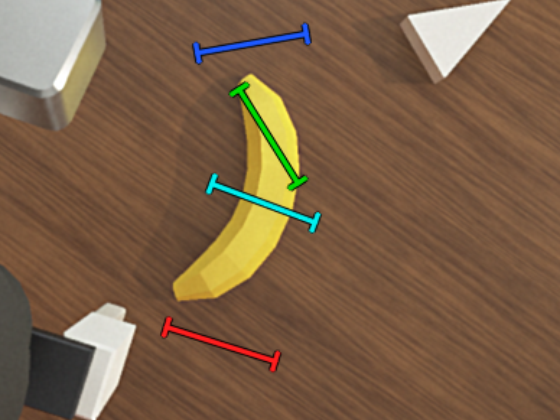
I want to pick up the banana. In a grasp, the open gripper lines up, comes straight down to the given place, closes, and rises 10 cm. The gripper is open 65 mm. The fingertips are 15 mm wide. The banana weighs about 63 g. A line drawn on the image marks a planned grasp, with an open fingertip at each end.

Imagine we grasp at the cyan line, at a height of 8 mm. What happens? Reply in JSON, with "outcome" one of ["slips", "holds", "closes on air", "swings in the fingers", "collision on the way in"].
{"outcome": "holds"}
